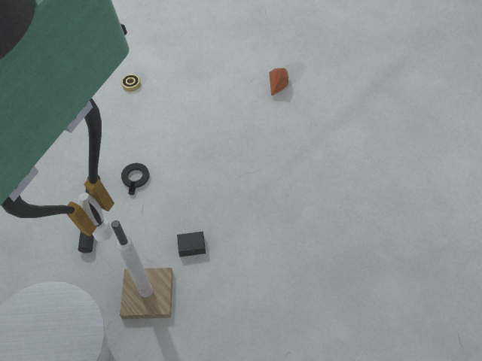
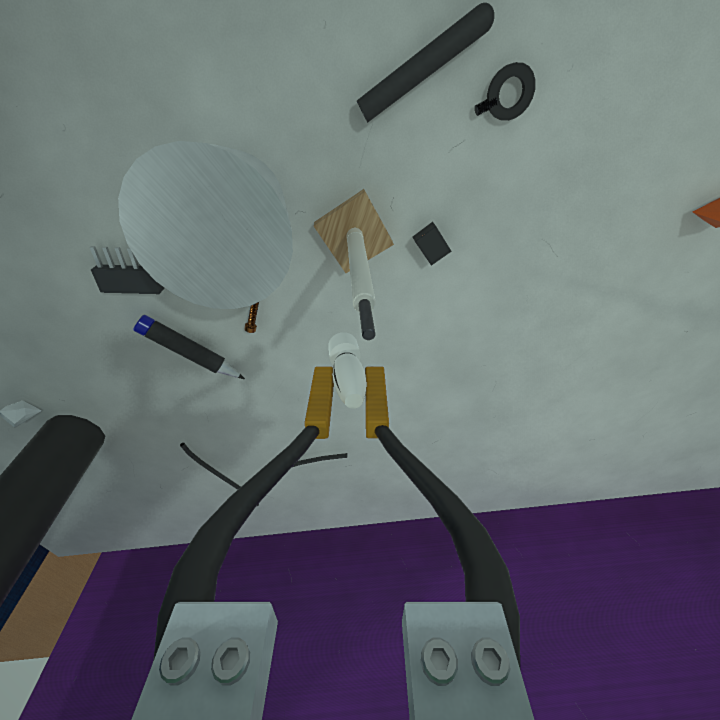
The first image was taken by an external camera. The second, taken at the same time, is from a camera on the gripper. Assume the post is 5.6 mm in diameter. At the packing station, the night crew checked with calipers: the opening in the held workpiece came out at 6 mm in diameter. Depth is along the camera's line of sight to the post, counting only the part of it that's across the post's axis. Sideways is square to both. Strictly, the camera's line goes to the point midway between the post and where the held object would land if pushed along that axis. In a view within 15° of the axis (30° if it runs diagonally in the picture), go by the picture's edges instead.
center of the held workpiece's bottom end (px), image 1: (103, 233)
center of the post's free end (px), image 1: (115, 223)
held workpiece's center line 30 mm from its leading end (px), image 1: (87, 204)
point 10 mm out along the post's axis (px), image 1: (111, 216)
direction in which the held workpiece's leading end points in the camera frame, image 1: [0.10, 0.63, 0.77]
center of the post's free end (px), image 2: (368, 335)
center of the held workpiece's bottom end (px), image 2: (342, 345)
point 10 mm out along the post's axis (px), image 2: (370, 349)
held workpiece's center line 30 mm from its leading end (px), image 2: (351, 388)
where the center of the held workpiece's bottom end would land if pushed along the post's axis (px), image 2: (342, 337)
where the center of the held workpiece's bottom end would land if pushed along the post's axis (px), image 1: (105, 237)
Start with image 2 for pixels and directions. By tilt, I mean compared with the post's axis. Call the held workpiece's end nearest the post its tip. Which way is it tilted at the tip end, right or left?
left
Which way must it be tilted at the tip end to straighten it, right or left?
right
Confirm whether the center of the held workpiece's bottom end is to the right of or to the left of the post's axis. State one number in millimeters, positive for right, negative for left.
-10.7
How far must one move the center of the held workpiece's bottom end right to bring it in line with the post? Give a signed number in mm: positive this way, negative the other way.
10.7
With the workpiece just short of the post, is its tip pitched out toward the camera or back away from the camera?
Back away from the camera
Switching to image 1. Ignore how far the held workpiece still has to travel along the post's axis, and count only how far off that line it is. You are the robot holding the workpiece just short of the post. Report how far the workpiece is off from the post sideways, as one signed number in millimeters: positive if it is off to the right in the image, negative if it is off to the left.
-8.9 mm
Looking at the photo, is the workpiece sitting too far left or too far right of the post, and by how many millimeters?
Too far left, 8.9 mm
